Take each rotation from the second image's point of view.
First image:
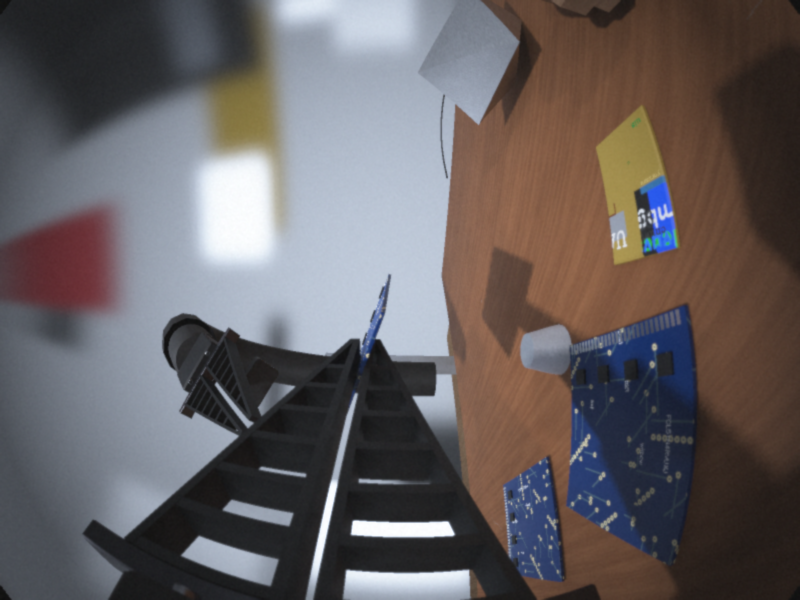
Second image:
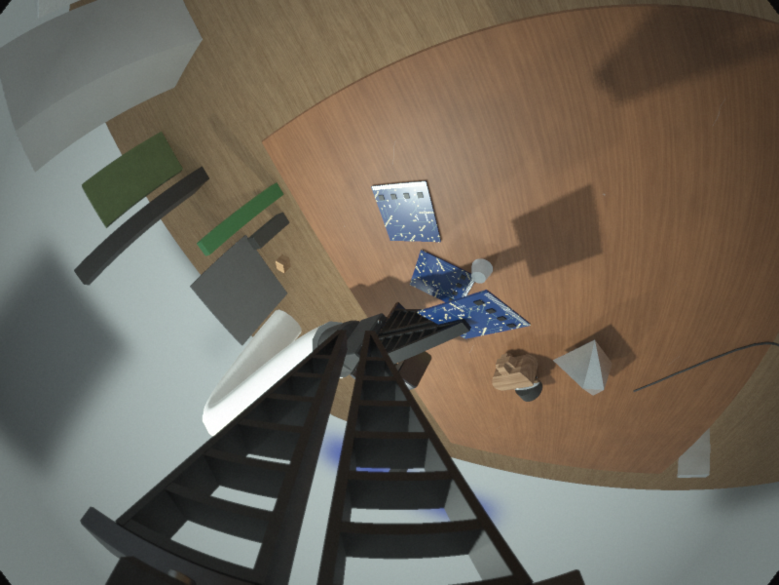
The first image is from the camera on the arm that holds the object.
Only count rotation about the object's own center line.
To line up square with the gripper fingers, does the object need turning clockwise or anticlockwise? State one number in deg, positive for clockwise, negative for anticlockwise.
19

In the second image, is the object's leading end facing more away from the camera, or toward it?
toward

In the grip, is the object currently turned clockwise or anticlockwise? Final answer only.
anticlockwise
